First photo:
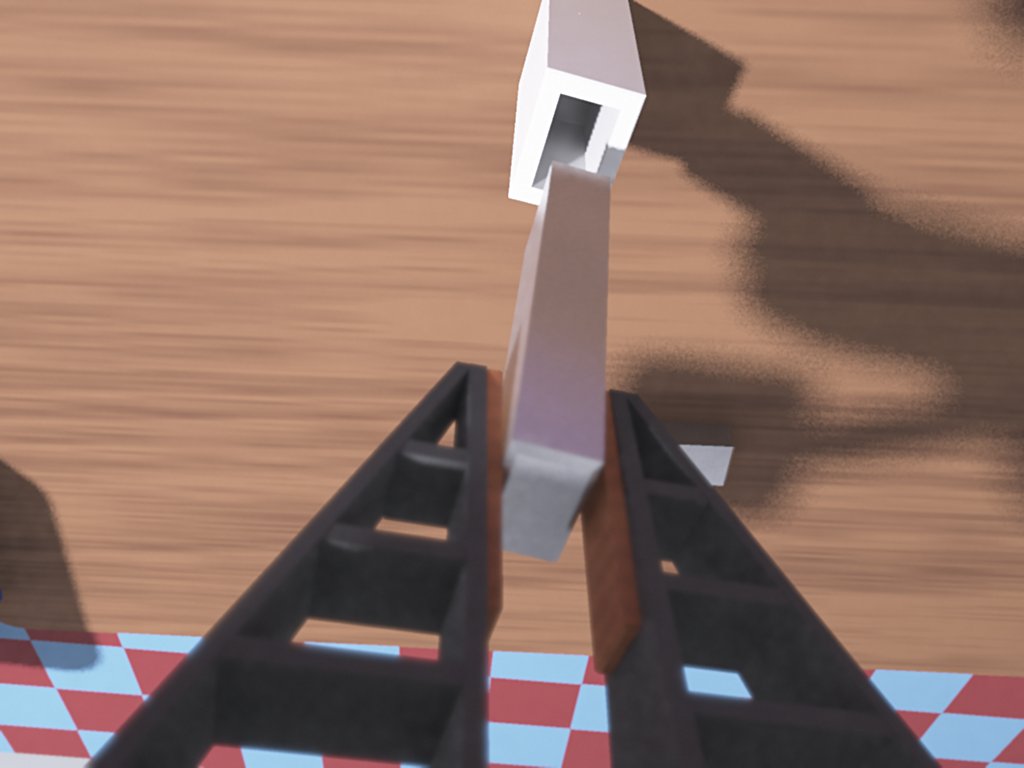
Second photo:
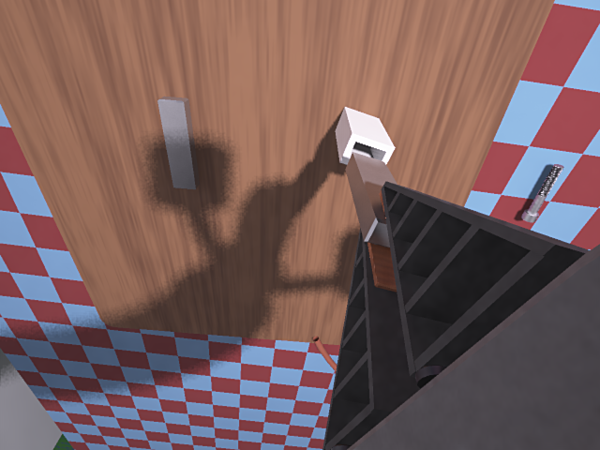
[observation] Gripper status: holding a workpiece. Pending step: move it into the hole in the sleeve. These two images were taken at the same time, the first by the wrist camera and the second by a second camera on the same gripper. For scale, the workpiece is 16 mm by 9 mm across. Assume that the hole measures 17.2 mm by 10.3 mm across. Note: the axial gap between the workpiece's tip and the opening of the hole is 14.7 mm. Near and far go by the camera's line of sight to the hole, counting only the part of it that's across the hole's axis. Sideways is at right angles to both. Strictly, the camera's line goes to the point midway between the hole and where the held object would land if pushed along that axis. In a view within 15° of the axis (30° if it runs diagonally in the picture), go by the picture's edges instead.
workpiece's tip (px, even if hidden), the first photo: (566, 212)
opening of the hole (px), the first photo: (574, 149)
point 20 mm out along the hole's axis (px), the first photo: (576, 210)
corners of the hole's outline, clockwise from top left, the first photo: (559, 92), (621, 109), (587, 202), (530, 187)
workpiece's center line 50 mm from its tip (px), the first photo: (543, 433)
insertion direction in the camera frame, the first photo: [0.04, -0.65, 0.76]
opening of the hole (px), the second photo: (367, 155)
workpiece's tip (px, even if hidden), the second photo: (364, 164)
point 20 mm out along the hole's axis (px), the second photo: (372, 172)
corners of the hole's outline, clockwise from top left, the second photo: (355, 141), (386, 151), (377, 169), (347, 159)
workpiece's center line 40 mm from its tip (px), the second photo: (380, 204)
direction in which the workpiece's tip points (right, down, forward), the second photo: [0.03, -0.53, 0.85]
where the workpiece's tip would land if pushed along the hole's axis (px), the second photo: (360, 152)
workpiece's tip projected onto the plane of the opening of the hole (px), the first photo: (566, 168)
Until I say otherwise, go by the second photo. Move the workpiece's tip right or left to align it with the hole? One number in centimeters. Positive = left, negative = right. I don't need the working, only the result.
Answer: -0.25
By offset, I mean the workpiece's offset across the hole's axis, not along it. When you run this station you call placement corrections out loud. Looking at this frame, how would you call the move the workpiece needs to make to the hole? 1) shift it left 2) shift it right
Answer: 2
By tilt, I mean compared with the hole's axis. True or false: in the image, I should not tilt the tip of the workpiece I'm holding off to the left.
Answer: True
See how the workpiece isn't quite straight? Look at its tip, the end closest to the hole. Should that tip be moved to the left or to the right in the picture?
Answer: Right
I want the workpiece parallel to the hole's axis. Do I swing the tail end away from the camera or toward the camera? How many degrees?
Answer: away, 3 degrees
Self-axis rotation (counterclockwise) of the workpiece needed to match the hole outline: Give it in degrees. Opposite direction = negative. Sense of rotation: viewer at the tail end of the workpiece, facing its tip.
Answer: -1
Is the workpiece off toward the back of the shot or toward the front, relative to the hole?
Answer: Toward the front
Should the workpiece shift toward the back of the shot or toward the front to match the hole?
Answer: Toward the back
